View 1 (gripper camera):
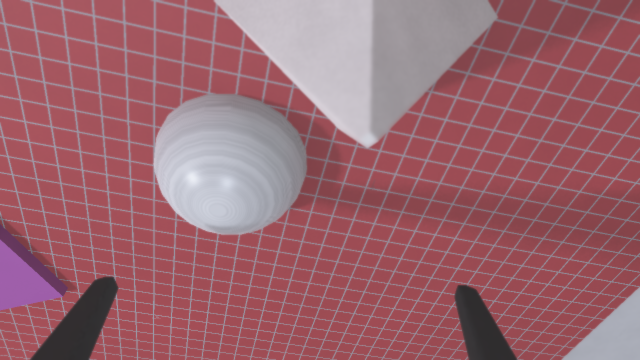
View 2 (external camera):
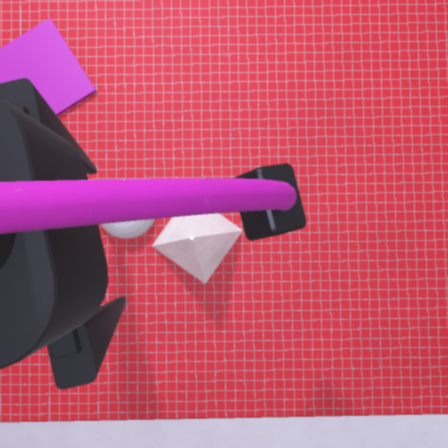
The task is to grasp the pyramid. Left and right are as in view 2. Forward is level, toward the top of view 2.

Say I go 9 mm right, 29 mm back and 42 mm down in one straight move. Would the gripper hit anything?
Yes
